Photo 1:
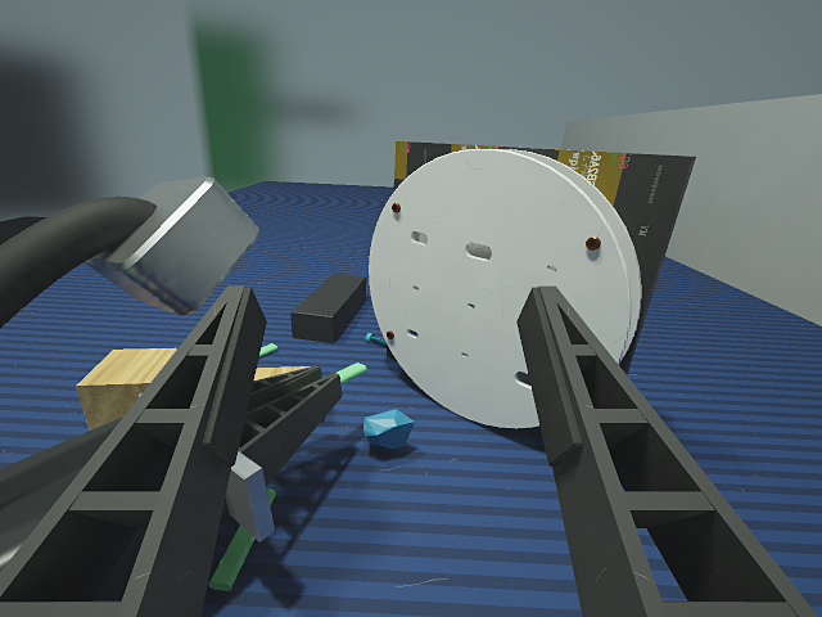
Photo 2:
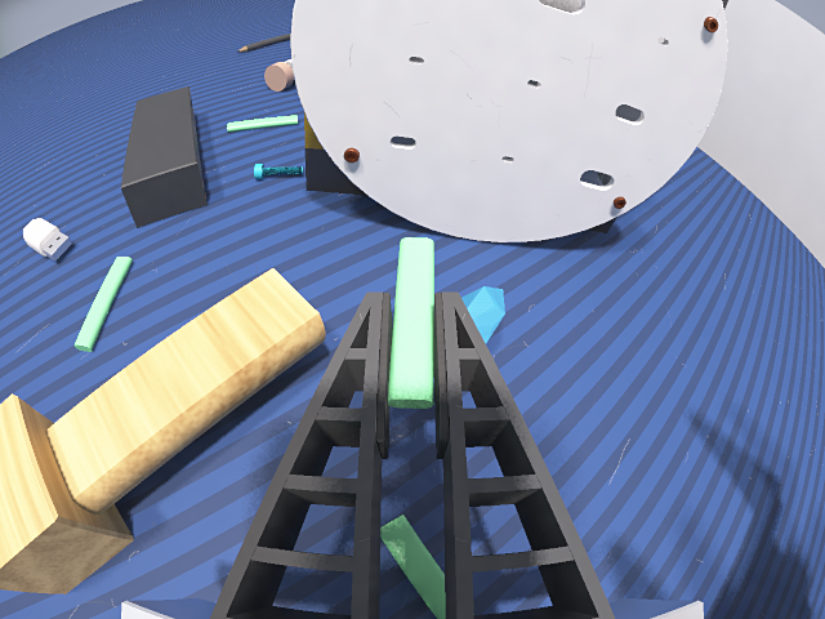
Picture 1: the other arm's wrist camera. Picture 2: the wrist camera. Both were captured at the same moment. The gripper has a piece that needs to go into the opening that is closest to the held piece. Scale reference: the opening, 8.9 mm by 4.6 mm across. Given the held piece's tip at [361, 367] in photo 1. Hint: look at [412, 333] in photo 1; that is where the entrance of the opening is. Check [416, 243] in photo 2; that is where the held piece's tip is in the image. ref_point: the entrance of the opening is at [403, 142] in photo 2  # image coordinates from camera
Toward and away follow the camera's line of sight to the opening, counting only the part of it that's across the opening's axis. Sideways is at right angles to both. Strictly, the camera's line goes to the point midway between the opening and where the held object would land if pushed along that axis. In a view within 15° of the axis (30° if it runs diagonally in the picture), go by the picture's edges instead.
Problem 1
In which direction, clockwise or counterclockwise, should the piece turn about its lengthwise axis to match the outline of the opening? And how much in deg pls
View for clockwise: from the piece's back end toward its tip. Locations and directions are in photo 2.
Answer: Clockwise, 8°
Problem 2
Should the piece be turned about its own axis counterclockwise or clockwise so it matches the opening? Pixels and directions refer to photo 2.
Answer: Clockwise
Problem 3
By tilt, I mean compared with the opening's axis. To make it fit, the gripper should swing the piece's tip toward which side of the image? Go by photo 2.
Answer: Left
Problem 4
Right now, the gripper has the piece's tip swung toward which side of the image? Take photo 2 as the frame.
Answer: Right
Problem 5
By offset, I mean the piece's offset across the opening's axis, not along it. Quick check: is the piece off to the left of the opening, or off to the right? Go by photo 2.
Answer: It's off to the right.
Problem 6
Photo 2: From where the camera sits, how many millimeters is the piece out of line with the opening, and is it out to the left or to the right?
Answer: 4.8 mm, to the right
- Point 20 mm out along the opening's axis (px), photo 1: [391, 344]
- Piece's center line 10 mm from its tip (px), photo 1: [346, 374]
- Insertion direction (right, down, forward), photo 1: [0.65, -0.27, 0.71]
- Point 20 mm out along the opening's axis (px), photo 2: [401, 173]
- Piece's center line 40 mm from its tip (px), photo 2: [410, 394]
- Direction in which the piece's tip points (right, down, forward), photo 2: [0.04, -0.79, 0.61]
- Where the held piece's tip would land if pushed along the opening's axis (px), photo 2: [417, 144]
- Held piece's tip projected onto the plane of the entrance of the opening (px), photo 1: [418, 336]
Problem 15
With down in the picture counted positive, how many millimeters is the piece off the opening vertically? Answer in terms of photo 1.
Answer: 3.2 mm
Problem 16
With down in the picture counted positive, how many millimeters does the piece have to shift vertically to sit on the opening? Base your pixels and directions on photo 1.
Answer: -3.2 mm
